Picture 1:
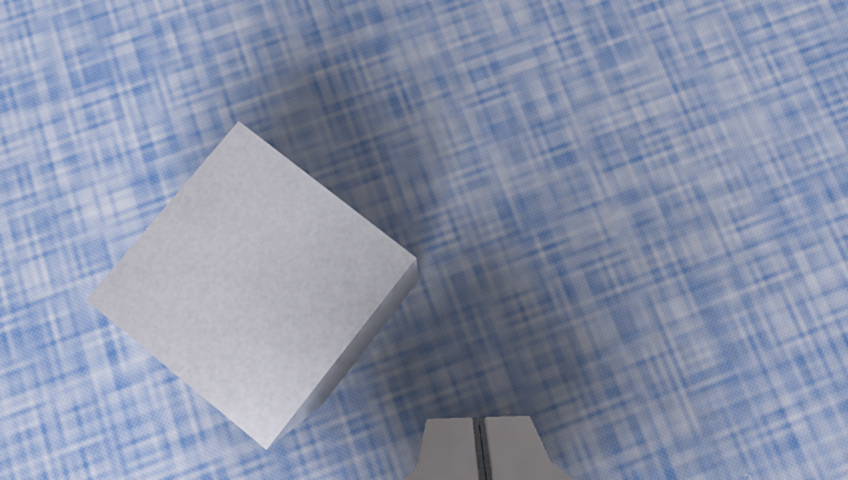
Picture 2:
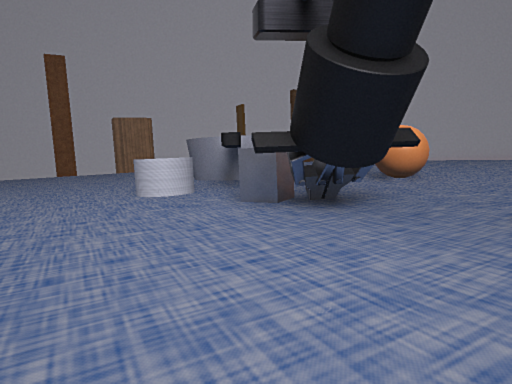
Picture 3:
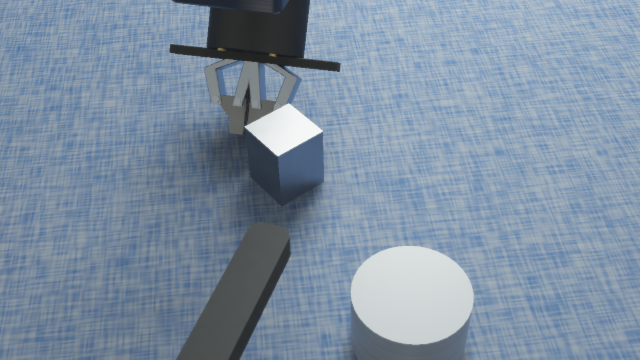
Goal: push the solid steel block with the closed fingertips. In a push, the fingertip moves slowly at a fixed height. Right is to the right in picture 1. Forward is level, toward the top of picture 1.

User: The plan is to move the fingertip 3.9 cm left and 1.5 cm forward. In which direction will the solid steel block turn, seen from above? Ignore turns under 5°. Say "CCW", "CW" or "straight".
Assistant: CW
